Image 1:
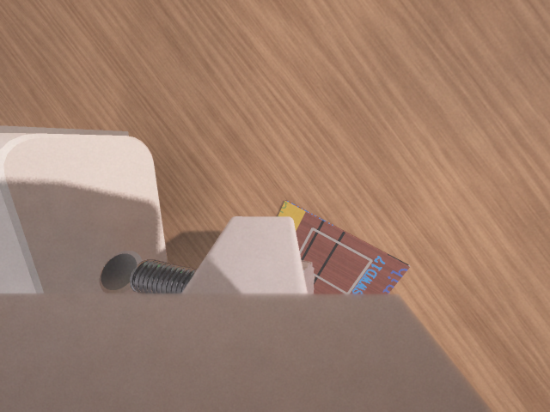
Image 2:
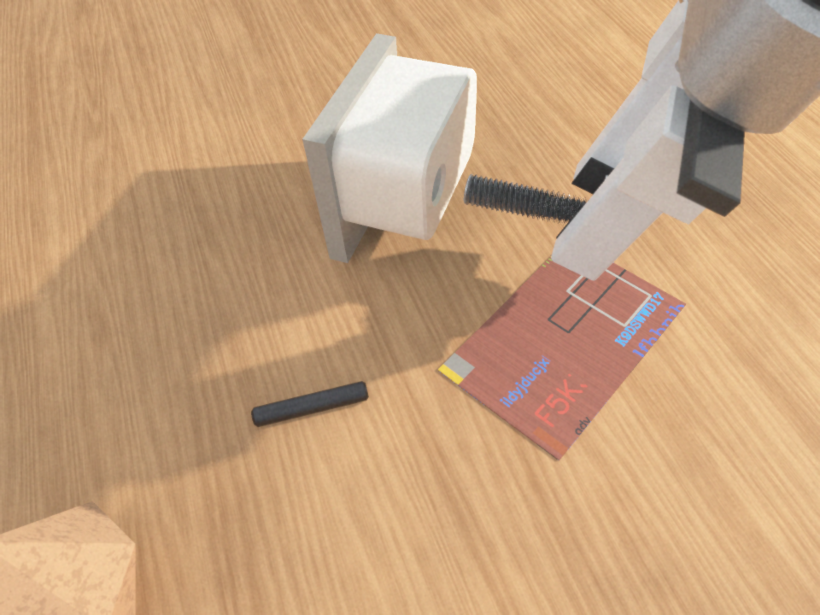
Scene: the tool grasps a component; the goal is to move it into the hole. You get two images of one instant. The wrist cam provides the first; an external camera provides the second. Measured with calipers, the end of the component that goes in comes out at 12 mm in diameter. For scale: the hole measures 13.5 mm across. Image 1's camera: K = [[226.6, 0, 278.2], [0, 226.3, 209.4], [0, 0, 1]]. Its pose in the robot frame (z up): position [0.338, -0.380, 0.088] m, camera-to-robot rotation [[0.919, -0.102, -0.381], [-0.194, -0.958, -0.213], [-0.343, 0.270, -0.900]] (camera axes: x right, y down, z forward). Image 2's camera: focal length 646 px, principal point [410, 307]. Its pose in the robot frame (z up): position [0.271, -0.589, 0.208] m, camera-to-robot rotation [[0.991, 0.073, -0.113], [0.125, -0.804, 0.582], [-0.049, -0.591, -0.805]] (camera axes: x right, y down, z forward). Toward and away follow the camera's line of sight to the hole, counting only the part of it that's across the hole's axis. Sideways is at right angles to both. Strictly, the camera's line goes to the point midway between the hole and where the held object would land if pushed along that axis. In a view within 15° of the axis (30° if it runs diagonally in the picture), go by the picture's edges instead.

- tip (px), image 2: [467, 188]
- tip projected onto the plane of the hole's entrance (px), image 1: [122, 269]
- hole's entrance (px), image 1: [122, 272]
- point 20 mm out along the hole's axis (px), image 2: [490, 196]
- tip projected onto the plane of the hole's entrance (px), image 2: [440, 182]
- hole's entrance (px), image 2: [439, 185]
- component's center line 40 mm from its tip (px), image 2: [574, 211]
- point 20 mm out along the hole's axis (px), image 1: [164, 284]
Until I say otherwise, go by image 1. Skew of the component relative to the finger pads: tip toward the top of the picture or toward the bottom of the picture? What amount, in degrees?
0°
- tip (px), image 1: [144, 275]
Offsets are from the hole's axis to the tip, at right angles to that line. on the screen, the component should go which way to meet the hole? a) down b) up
a
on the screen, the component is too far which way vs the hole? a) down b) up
b
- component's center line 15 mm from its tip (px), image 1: [178, 283]
